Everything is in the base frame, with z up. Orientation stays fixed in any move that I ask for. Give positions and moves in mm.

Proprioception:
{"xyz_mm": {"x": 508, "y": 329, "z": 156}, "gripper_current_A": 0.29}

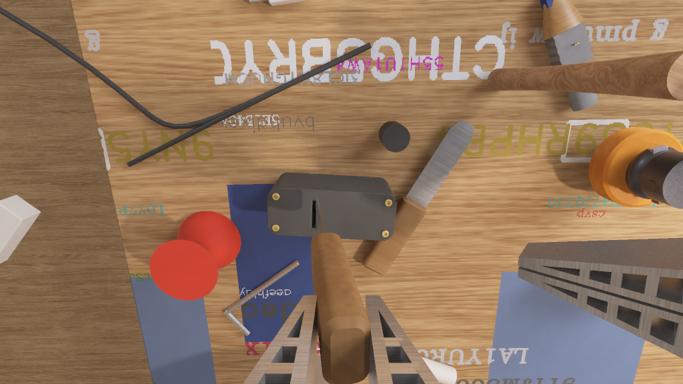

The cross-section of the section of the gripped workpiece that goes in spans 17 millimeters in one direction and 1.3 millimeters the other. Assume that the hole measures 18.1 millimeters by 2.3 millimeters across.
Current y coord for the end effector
329 mm

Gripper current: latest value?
0.29 A
